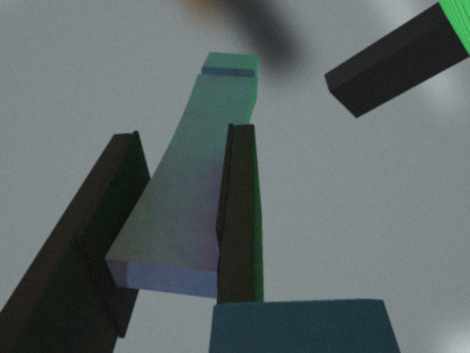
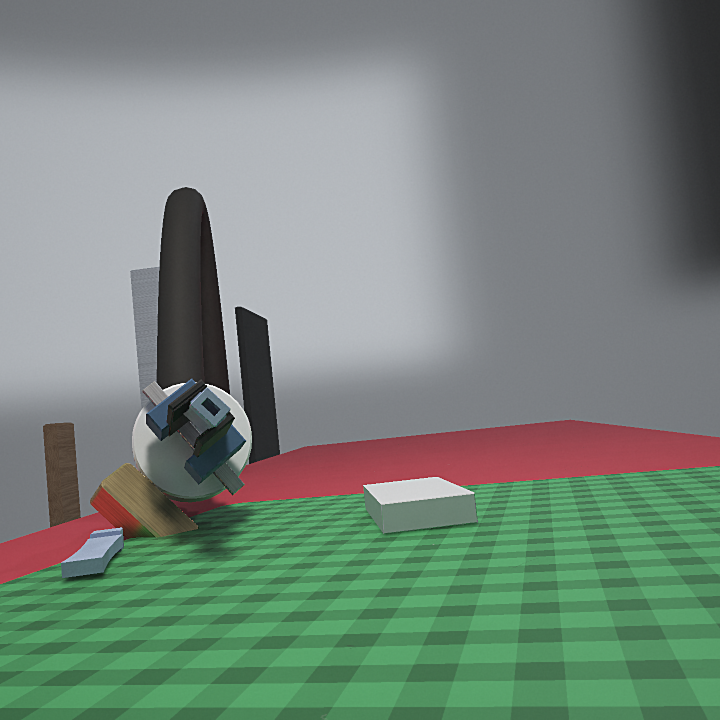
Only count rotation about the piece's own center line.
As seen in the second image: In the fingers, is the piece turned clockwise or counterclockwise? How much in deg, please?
Counterclockwise, 7°
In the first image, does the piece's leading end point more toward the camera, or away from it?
Away
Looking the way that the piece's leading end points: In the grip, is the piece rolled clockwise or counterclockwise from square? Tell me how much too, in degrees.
Clockwise, 7°
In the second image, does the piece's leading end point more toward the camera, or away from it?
Toward
